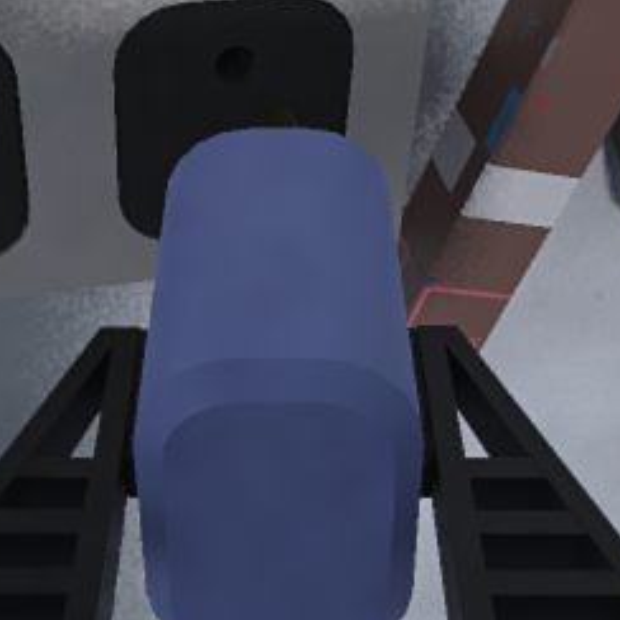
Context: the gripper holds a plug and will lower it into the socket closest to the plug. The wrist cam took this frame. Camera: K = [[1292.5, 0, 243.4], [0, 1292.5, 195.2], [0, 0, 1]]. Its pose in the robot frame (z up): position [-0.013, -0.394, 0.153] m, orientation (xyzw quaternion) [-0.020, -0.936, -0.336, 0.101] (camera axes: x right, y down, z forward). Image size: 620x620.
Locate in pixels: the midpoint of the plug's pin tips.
(278, 183)
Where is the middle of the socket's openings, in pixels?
(233, 126)
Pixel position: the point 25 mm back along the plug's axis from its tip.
(278, 299)
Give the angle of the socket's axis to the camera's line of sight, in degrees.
38
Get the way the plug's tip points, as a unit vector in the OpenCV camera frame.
[0.02, -0.54, 0.84]
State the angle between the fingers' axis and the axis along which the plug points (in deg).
0
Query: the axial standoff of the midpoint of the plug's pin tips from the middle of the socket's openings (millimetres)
5.7
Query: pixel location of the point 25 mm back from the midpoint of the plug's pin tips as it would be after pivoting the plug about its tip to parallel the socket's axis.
(326, 317)
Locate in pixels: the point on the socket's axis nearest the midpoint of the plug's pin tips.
(242, 152)
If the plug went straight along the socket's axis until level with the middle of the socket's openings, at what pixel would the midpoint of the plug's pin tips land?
(268, 157)
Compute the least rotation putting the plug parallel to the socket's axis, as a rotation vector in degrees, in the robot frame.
[-7, -13, 0]
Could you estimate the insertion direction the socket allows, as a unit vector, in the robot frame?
[0.00, 0.00, -1.00]
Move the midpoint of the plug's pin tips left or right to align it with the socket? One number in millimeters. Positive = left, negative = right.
3.0
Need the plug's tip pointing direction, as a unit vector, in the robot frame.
[-0.23, 0.12, -0.97]
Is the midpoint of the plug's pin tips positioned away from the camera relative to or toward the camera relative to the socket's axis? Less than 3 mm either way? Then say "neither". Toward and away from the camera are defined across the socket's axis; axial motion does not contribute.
away
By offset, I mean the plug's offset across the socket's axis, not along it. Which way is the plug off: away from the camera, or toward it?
away
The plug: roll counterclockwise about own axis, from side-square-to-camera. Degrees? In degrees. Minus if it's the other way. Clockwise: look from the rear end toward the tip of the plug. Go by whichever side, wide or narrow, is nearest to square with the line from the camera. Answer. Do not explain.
0
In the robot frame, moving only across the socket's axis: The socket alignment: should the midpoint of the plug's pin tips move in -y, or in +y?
-y
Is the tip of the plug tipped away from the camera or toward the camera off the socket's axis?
away
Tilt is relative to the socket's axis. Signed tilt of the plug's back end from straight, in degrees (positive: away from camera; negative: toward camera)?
-11°
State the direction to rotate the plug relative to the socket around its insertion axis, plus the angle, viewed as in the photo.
clockwise, 2°
